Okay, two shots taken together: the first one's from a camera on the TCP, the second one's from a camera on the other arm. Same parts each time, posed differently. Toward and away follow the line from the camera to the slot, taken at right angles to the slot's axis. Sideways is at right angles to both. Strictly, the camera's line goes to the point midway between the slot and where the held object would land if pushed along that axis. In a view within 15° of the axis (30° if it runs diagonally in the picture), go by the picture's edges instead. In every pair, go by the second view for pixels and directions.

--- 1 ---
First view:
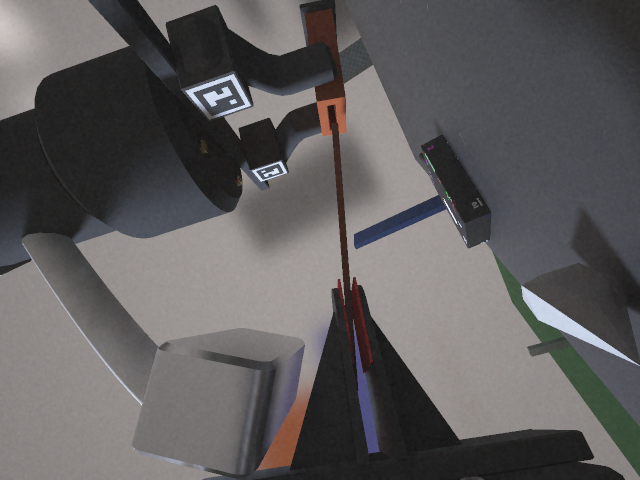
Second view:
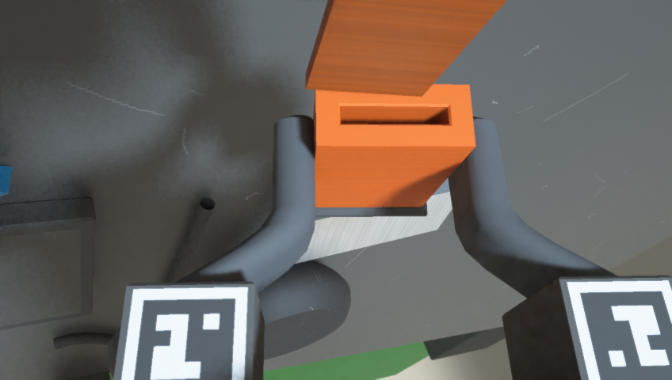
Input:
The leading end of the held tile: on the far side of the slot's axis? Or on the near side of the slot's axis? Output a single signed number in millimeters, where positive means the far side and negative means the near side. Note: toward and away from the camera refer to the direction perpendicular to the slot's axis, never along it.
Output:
-2.1

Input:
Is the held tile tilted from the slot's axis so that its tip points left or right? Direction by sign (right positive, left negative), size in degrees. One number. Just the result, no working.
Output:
-7

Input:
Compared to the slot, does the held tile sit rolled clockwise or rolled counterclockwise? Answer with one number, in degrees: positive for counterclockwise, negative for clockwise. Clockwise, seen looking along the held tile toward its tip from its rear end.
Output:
0

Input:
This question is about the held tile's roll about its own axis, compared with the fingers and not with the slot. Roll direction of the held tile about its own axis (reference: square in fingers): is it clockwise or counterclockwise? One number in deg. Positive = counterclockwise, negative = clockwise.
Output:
7
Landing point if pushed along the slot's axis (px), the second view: (357, 114)
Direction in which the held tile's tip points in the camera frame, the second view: [-0.18, 0.22, 0.96]
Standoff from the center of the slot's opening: 9.6 mm

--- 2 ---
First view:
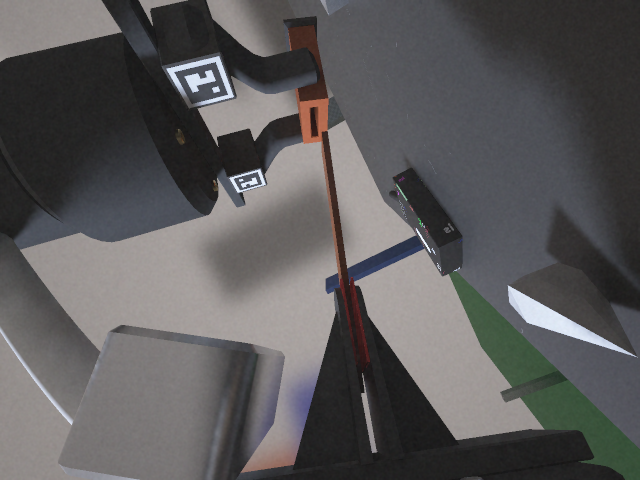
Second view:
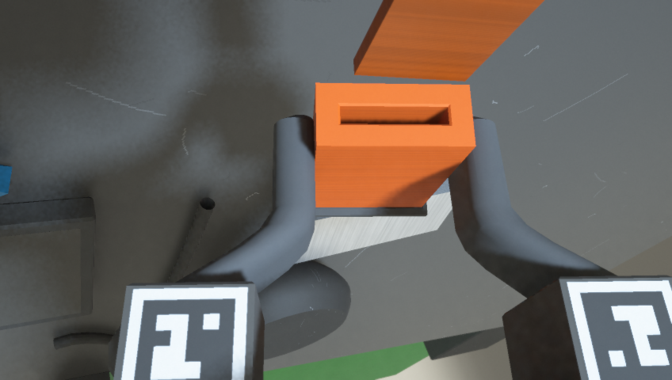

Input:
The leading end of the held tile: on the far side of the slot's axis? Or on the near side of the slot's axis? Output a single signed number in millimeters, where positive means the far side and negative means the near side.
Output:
2.6

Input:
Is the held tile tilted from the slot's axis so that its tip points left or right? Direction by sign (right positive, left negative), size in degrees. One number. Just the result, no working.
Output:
-8

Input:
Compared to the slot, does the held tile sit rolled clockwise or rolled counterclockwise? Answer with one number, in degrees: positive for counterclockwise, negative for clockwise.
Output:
2

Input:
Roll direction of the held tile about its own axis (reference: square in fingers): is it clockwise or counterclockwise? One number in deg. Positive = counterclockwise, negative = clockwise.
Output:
2
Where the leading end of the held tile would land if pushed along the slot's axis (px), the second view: (398, 99)
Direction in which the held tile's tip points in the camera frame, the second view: [-0.21, 0.26, 0.94]
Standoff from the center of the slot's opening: 9.2 mm

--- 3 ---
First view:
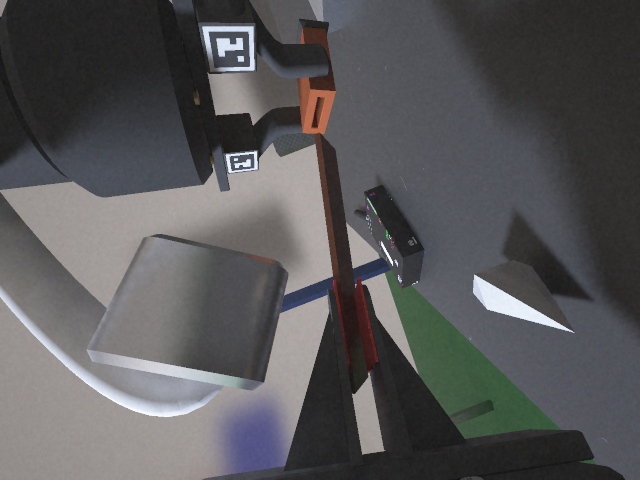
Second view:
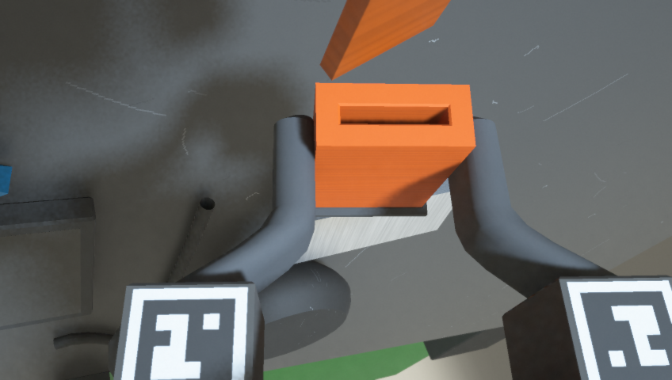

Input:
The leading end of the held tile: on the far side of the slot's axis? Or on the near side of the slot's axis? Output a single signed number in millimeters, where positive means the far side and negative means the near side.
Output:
-2.0

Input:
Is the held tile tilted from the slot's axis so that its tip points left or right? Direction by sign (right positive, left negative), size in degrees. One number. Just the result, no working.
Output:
-9

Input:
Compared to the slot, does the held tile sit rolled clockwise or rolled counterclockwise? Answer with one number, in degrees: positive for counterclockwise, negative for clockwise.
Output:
35

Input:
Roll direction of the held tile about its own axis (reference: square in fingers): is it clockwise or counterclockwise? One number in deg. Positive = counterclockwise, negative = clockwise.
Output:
25
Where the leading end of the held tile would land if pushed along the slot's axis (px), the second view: (359, 114)
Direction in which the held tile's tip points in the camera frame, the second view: [-0.25, 0.33, 0.91]
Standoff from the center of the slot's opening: 20.4 mm
